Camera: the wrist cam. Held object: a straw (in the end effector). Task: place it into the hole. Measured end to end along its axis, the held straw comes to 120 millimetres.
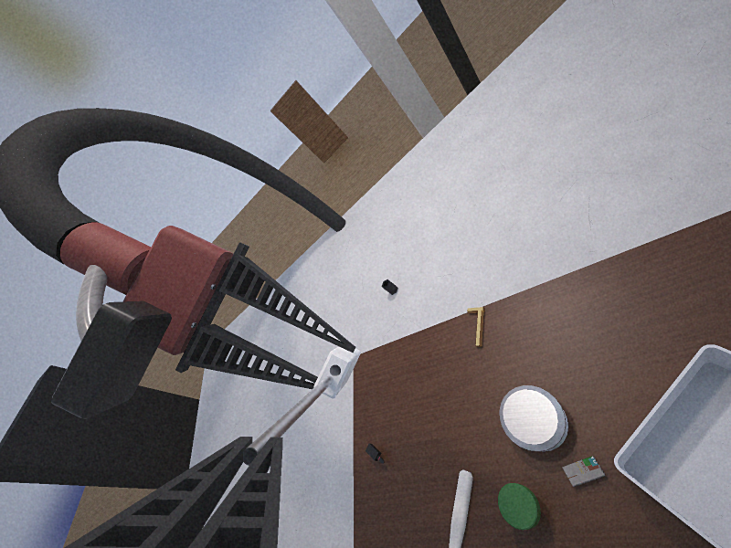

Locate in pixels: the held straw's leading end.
(329, 380)
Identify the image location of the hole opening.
(335, 370)
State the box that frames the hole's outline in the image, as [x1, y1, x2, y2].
[329, 364, 340, 376]
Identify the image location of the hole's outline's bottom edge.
(335, 376)
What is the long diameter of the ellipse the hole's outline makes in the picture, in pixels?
12 px
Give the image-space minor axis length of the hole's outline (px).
11 px
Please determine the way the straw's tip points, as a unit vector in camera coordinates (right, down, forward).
[0.11, 0.11, 0.99]
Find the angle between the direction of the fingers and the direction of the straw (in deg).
7.9 degrees
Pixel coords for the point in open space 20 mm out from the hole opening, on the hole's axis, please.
(328, 376)
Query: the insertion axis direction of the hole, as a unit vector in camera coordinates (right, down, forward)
[0.11, 0.11, 0.99]
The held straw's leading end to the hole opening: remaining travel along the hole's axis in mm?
Can't tell exactly from this far: probably 0 to 10 mm. A closer look would help.
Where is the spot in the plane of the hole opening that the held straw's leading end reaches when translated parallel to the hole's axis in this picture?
(329, 380)
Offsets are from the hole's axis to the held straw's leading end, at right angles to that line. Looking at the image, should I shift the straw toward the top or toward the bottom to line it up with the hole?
Shift it toward the top of the image.
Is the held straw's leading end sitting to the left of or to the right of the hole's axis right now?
left
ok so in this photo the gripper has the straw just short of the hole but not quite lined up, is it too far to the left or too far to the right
too far to the left
